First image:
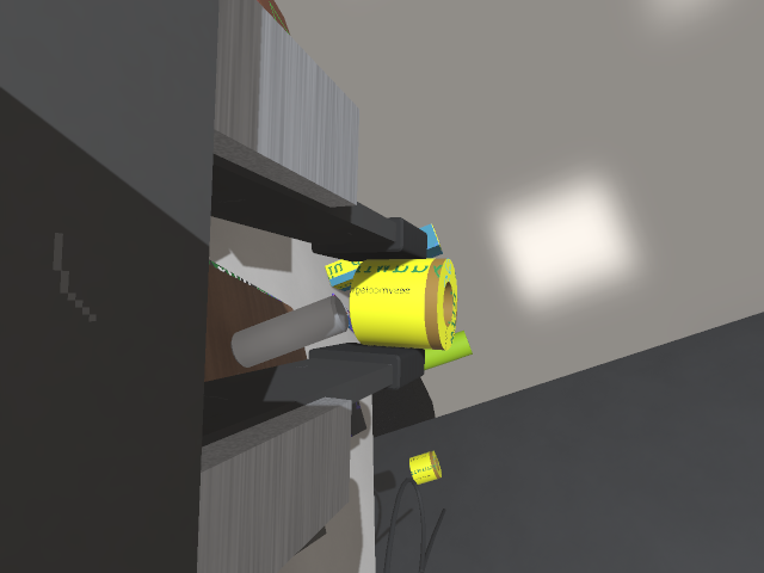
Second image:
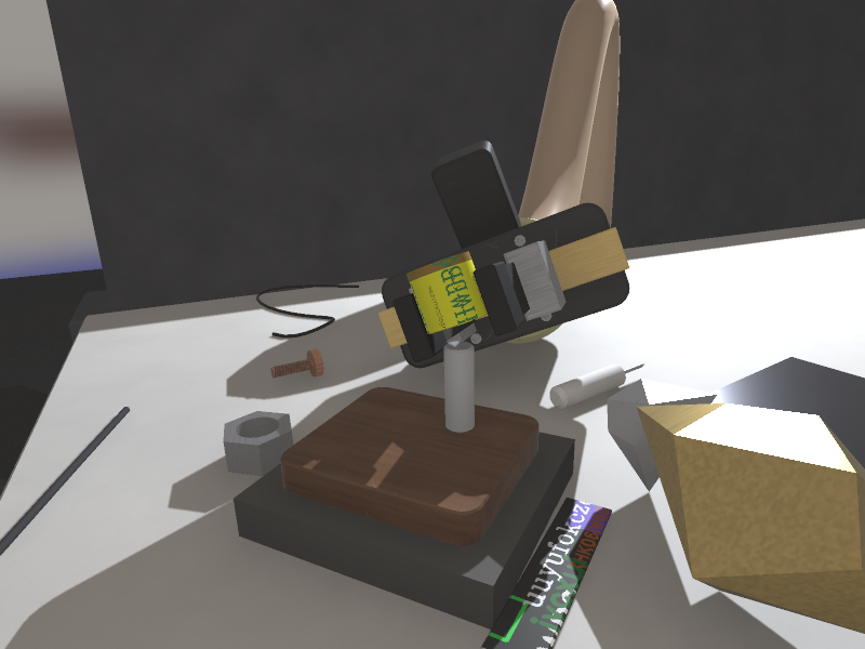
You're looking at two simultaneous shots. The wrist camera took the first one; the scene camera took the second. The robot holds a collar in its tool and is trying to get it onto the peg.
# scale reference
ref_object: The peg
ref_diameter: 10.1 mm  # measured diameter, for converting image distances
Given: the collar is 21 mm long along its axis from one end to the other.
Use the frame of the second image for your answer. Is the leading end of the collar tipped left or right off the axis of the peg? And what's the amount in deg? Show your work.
Leading end at [459, 323]
20 mm back along its center line: [438, 265]
If it were straight, that would be at [458, 263]
The difference has a component of 20.0 px left
At about 3.09 px/mm, that's 20.0 / 3.09 = 6.5 mm
Its rear end leans asin(6.5 / 20) = 19° that way, so its leading end points right
Answer: 19° right
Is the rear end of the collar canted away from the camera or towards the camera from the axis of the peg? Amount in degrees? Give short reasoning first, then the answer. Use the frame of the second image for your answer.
If it were straight, the collar would be seen about 71° from end-on
It's seen about 87° from end-on
Its rear end leans 87 - 71 = 16° away from the camera, so its leading end points towards the camera
Answer: 16° away
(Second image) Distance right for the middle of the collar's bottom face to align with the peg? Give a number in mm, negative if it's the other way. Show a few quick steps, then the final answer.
Leading end at [459, 323], peg at [458, 345]
Gap along the axis ≈ 7.5 mm
Pushed straight on, it lands at [459, 344]
Its miss has a component of 0.6 px right
Scale that way ≈ 3.01 px/mm
Offset = 0.6 / 3.01 = 0.2 mm
Answer: -0.2
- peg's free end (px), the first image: [341, 312]
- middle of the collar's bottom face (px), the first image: [367, 302]
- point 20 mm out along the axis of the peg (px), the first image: [413, 285]
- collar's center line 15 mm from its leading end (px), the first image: [423, 303]
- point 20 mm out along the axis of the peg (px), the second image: [458, 287]
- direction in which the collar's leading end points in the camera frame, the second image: [0.34, 0.94, 0.05]
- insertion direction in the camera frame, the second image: [0.03, 0.95, 0.33]
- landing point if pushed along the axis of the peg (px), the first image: [340, 312]
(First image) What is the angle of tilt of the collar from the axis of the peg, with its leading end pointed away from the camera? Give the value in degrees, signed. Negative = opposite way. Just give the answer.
14
